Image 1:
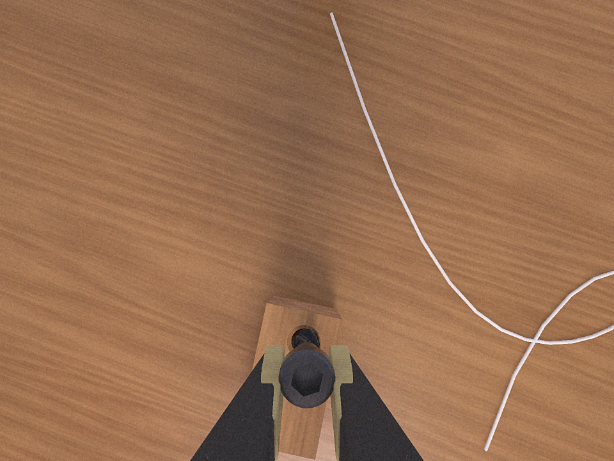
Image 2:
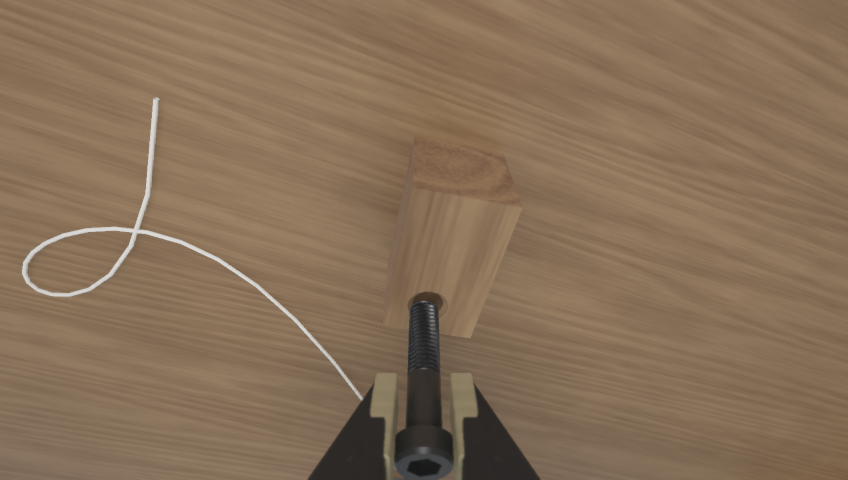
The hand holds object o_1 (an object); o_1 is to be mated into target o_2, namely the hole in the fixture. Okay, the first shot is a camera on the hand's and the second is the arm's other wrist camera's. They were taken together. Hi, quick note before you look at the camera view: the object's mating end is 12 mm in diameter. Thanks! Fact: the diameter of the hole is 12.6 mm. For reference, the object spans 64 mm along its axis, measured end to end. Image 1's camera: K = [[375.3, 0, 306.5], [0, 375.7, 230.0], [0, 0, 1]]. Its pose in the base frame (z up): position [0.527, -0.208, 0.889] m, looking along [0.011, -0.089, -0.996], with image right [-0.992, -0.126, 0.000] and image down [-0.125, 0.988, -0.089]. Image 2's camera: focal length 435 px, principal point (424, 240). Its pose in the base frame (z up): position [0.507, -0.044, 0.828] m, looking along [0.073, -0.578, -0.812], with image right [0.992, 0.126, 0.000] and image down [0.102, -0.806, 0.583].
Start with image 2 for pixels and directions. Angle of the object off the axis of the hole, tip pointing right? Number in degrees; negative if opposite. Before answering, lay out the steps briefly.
Tip at (424, 310)
50 mm back along its center line: (424, 423)
If it were straight, that would be at (424, 423)
The difference has a component of 0.0 px left
At about 3.17 px/mm, that's 0.0 / 3.17 = 0.0 mm
Its rear end leans asin(0.0 / 50) = 0° that way
So: 0
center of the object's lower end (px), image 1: (306, 340)
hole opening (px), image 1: (303, 342)
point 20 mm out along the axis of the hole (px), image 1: (303, 351)
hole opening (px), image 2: (427, 306)
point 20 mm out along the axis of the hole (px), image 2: (428, 344)
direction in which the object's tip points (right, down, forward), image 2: [0.00, -0.59, 0.81]
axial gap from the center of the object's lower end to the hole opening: 1.1 mm
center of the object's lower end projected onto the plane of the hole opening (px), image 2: (424, 308)
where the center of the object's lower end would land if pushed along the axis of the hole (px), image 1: (306, 340)
